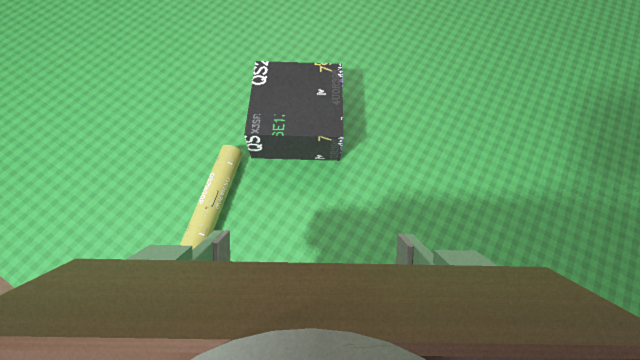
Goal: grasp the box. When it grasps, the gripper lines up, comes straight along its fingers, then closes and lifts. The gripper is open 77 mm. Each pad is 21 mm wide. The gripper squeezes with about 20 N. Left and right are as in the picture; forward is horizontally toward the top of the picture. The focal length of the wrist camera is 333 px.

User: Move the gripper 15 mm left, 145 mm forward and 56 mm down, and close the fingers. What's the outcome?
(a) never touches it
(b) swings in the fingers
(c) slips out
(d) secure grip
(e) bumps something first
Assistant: d

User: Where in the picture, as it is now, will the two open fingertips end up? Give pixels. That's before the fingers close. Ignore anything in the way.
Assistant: (249, 97) and (343, 100)
